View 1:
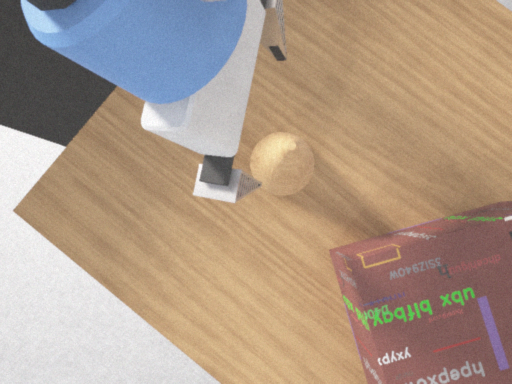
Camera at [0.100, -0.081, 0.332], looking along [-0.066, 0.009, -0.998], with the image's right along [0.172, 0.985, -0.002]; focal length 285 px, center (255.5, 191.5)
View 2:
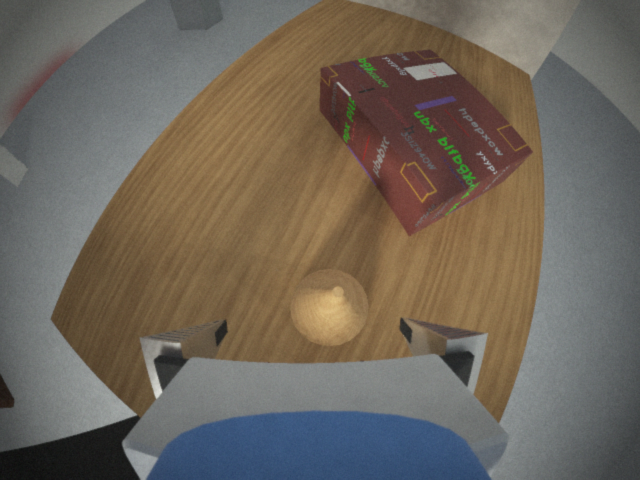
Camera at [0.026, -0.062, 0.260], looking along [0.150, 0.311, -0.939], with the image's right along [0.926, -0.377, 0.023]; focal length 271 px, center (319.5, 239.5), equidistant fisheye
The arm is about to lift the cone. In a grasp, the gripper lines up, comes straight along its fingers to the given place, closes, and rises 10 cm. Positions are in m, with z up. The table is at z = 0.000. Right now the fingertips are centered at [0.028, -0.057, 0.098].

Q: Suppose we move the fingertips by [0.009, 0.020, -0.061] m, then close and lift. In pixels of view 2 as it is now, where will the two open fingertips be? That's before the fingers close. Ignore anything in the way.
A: [251, 302] and [377, 300]

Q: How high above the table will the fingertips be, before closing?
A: 0.038 m

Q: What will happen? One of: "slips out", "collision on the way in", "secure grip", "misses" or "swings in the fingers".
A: secure grip

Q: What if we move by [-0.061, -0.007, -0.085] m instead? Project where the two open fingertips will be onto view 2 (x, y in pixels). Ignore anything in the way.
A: [200, 356] and [312, 361]

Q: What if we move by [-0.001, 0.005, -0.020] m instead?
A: [232, 321] and [386, 319]
